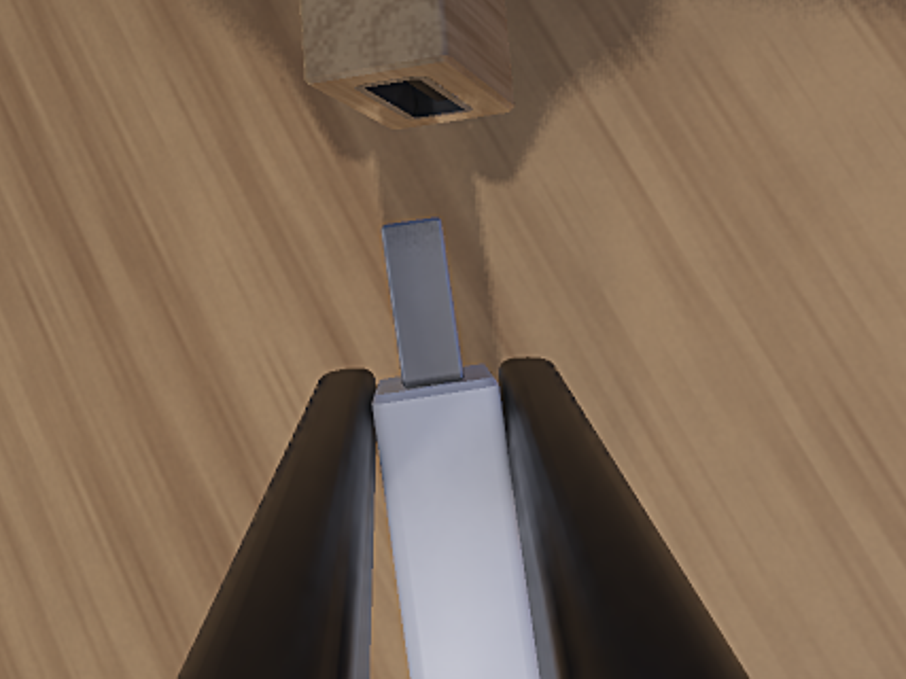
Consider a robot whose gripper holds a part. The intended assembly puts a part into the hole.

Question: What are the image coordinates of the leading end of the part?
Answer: (410, 223)

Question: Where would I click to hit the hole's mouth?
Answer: (416, 98)

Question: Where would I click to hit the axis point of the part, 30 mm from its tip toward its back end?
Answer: (467, 615)

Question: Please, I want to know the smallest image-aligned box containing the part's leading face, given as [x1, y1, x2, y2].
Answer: [379, 216, 441, 229]

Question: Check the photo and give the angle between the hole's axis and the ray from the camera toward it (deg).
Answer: 75°

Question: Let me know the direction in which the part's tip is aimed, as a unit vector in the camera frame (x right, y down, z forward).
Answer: [-0.15, -0.99, 0.06]

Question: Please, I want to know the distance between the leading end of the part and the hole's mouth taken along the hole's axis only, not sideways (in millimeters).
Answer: 11.5 mm

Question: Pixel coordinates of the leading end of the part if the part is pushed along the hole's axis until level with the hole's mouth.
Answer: (400, 79)

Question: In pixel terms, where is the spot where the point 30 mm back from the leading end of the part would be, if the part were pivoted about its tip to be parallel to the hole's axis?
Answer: (441, 629)

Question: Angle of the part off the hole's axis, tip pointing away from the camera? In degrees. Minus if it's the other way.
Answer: -7

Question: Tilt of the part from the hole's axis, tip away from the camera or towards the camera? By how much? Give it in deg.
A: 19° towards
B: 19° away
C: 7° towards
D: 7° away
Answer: C

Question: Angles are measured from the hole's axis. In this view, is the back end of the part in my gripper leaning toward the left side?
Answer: No

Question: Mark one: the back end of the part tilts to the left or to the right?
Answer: right

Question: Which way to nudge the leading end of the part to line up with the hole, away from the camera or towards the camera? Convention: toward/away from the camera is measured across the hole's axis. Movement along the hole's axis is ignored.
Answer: Away

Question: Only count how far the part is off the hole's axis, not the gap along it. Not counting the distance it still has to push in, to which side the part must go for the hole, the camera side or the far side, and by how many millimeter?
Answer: To the far side, 6.5 mm.

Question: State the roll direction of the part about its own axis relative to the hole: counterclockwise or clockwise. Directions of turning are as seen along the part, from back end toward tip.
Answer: Clockwise

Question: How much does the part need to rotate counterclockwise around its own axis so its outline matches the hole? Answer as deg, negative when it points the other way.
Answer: 19
